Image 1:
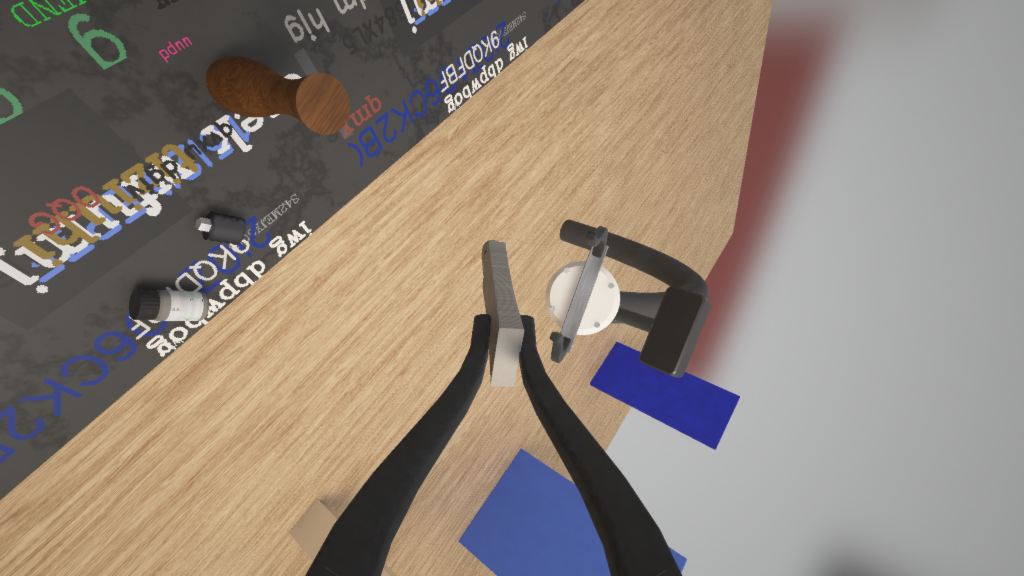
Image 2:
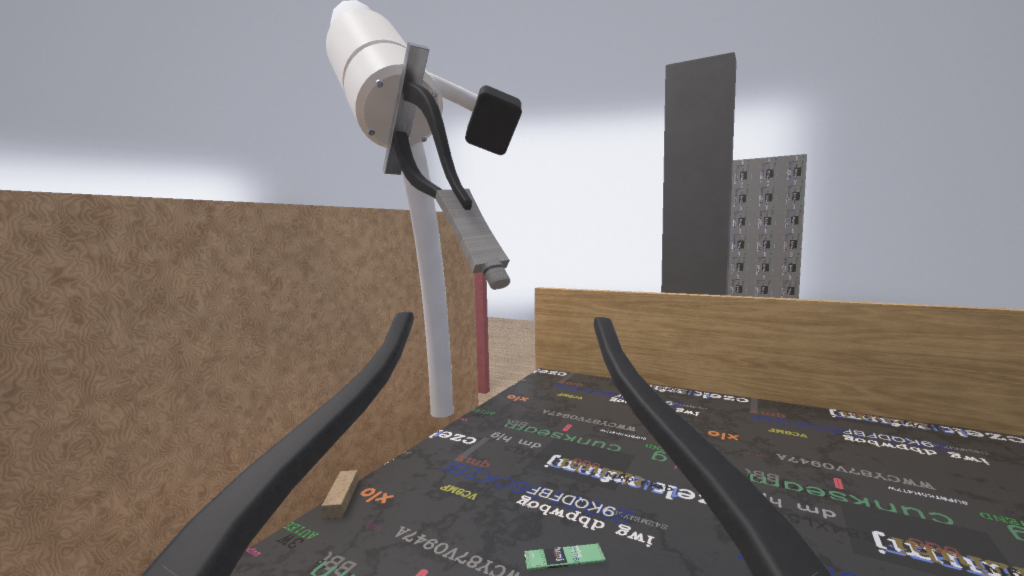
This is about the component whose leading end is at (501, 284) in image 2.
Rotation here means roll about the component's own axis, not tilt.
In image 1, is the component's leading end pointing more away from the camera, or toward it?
away
